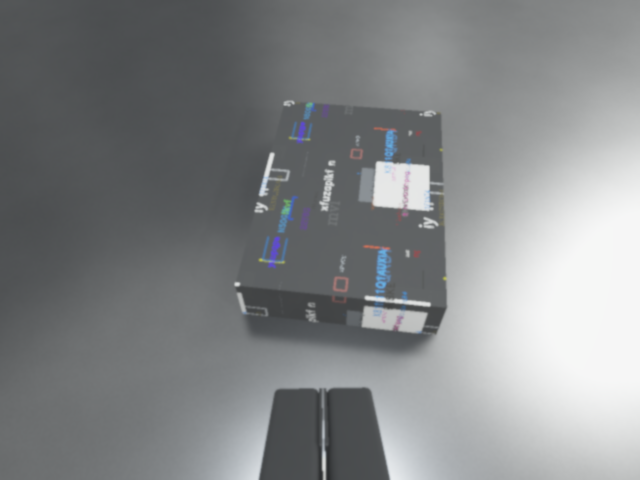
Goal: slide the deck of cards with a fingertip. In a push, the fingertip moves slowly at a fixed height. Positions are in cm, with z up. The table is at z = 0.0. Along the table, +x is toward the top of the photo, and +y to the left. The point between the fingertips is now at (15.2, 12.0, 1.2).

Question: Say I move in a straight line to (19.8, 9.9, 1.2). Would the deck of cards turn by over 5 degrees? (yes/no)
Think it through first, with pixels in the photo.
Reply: The push goes from (323, 422) to (390, 267).
In the photo, it goes mostly up.
The center of mass is at (351, 203). Projected to the push's height, it's at (351, 196).
The push's line passes right of the center of mass.
Pushing up, right of the center of mass, turns it counterclockwise.
Answer: yes

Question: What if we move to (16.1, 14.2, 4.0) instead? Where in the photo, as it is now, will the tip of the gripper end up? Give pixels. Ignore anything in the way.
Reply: (219, 338)
